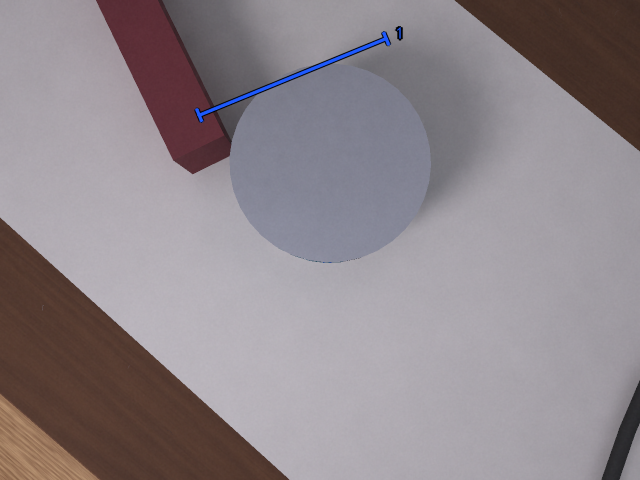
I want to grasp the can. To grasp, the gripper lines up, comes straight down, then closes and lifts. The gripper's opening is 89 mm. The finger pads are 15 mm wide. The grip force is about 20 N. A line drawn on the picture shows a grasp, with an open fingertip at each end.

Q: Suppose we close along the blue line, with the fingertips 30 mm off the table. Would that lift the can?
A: No.
